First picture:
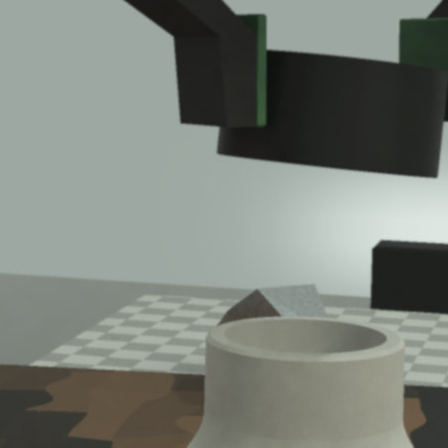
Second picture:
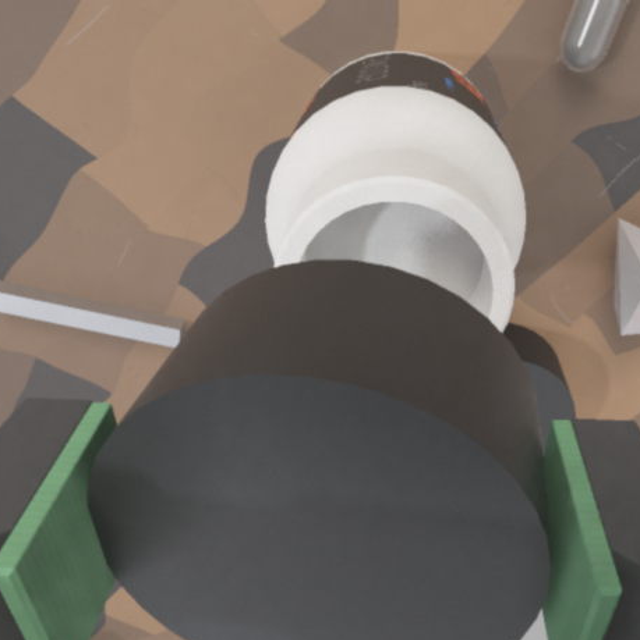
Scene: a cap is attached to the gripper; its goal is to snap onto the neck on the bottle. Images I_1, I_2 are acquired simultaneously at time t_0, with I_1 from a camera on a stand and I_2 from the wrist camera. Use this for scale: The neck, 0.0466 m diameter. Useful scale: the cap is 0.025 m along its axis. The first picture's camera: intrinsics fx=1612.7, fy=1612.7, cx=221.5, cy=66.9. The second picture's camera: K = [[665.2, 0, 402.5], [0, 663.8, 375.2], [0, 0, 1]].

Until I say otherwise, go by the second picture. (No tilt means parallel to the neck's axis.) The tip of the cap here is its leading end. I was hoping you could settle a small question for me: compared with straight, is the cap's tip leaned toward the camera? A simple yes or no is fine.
Yes
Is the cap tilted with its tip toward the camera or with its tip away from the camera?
It's tilted 2° with its tip toward the camera.
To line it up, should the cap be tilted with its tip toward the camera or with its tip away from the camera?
Tilt it 2° with its tip away from the camera.
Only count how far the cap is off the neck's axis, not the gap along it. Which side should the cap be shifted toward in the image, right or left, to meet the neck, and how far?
Right, 5.1 mm
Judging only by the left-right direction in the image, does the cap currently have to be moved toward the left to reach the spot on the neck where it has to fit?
No
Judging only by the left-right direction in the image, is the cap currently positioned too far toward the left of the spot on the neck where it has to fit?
Yes
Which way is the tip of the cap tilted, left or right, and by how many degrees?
Right, 7 degrees
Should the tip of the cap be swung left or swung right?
It should be swung left.
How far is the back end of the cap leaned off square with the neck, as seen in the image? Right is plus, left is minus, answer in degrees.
-7°
